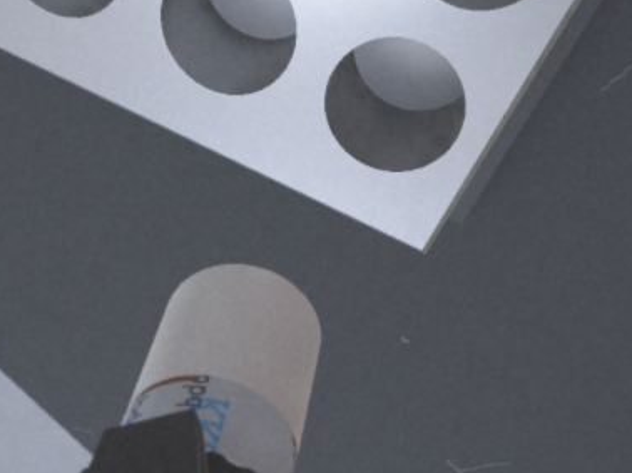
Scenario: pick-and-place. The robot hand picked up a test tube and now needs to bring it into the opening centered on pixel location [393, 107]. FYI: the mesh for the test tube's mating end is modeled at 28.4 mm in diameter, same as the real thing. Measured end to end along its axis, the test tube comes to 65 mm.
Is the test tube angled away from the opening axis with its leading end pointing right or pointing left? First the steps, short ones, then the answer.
Leading end at (243, 329)
30 mm back along its center line: (211, 437)
If it were straight, that would be at (190, 440)
The difference has a component of 17.9 px right
At about 6.18 px/mm, that's 17.9 / 6.18 = 2.9 mm
Its tail end leans asin(2.9 / 30) = 6° that way, so its leading end points left
Answer: Left
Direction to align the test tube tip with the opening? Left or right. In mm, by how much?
Right, 9.2 mm
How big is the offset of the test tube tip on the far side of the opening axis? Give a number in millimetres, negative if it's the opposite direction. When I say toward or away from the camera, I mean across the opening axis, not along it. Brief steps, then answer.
Leading end at (243, 329), opening at (393, 107)
Gap along the axis ≈ 71.1 mm
Pushed straight in, it lands at (334, 136)
Its miss has a component of 50.7 px farther from the camera
Scale that way ≈ 4.27 px/mm
Offset = 50.7 / 4.27 = 11.9 mm
Answer: 11.9
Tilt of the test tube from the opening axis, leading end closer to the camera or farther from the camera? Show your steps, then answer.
Leading end at (243, 329)
30 mm back along its center line: (211, 437)
If it were straight, that would be at (190, 440)
The difference has a component of 10.5 px closer to the camera
At about 4.19 px/mm, that's 10.5 / 4.19 = 2.5 mm
Its tail end leans asin(2.5 / 30) = 5° that way, so its leading end points farther from the camera
Answer: Farther
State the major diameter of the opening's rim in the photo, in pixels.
142 px
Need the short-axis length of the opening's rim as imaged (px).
134 px
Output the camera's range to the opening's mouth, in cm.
24.9 cm
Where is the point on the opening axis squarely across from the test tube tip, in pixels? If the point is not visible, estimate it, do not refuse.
(312, 302)
